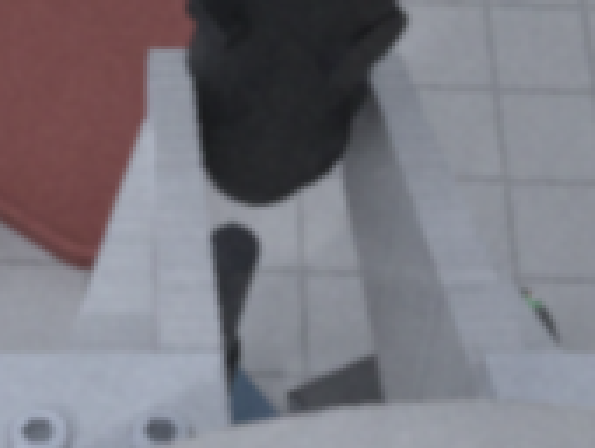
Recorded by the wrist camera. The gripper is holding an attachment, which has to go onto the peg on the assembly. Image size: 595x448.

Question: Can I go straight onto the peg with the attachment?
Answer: Yes. It's lined up and straight, so slide it straight on.

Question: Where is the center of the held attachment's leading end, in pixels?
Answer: (256, 157)

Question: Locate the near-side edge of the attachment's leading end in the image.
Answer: (244, 205)

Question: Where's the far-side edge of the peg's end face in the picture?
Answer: (239, 223)

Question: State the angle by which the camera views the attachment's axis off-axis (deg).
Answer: 26°

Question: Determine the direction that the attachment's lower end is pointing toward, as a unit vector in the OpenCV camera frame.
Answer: [0.00, 0.45, 0.90]

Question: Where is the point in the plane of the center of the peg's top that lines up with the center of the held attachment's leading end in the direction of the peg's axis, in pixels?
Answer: (233, 247)
